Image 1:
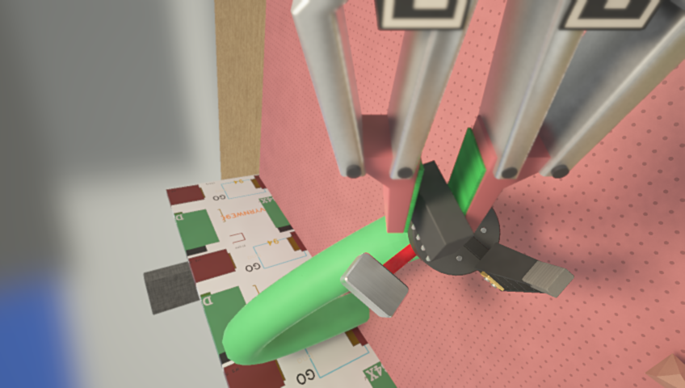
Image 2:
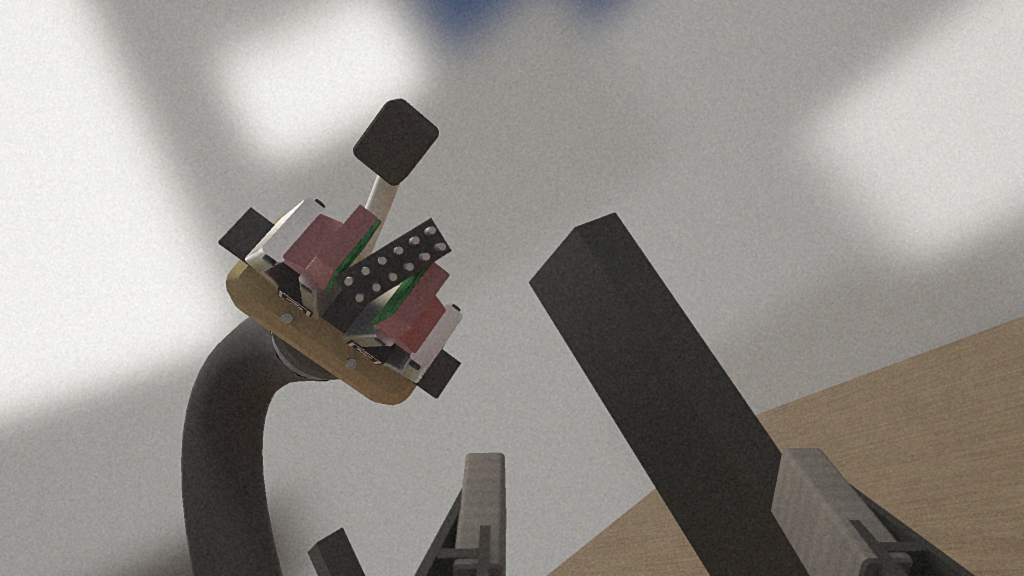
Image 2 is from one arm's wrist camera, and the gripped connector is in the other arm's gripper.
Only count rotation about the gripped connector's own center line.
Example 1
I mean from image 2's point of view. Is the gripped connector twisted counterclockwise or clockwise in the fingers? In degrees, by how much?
20 degrees clockwise

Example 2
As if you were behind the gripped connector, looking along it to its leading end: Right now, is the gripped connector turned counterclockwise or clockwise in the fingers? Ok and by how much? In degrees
20 degrees counterclockwise
